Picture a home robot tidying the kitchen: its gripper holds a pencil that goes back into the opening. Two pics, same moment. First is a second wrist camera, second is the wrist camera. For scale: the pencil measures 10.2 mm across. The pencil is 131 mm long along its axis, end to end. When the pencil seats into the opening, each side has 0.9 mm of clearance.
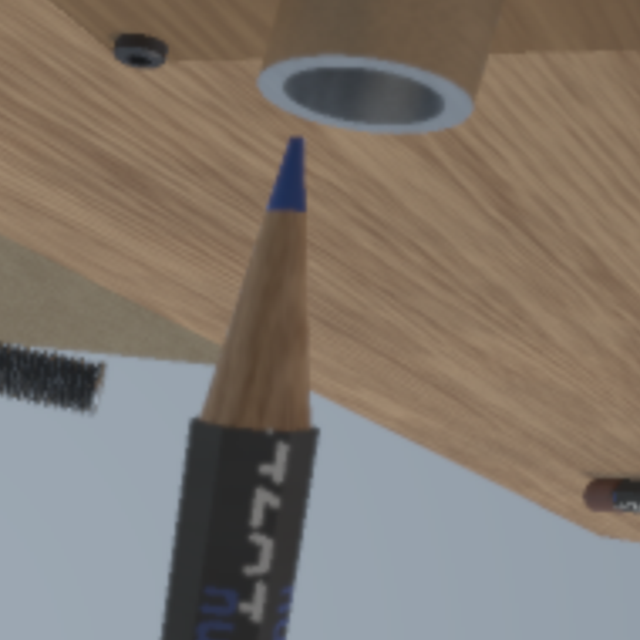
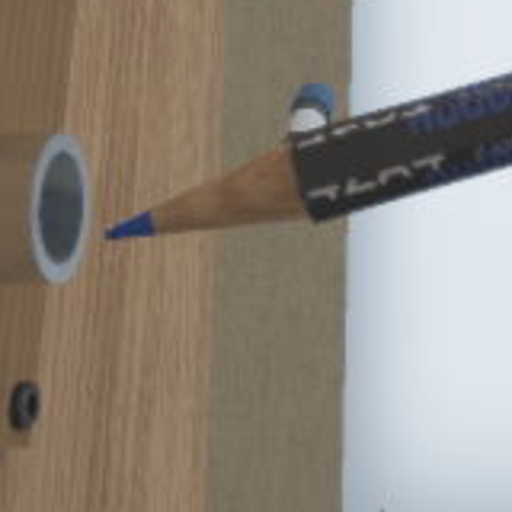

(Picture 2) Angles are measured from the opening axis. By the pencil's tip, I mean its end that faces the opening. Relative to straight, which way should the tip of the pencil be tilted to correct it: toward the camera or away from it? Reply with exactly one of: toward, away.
away
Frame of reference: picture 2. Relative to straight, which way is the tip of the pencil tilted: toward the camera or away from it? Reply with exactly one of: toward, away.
toward
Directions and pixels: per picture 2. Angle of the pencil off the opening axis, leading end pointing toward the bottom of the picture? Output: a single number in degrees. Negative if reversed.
15
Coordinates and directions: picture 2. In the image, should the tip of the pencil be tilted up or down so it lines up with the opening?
up
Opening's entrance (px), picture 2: [62, 207]
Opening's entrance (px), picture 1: [362, 97]
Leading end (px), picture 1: [296, 136]
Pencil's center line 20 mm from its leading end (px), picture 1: [257, 401]
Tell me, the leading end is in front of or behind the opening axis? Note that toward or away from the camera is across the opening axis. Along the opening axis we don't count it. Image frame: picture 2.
Behind
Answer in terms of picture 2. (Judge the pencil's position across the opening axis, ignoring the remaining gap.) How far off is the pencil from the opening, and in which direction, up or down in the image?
3 mm down
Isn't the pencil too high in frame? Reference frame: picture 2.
No
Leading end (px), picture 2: [106, 235]
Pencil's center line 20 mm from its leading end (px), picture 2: [288, 183]
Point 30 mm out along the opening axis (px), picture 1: [254, 484]
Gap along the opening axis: 4 mm
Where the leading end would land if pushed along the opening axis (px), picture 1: [311, 84]
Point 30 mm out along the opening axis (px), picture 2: [345, 202]
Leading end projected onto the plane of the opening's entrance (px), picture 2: [70, 236]
